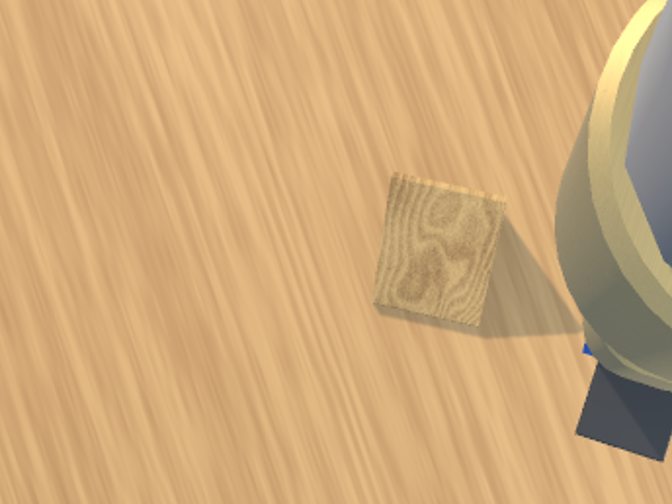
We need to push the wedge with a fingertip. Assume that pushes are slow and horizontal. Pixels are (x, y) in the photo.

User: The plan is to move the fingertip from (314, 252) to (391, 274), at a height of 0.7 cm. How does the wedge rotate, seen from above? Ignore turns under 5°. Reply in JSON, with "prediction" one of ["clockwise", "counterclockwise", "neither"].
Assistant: {"prediction": "counterclockwise"}
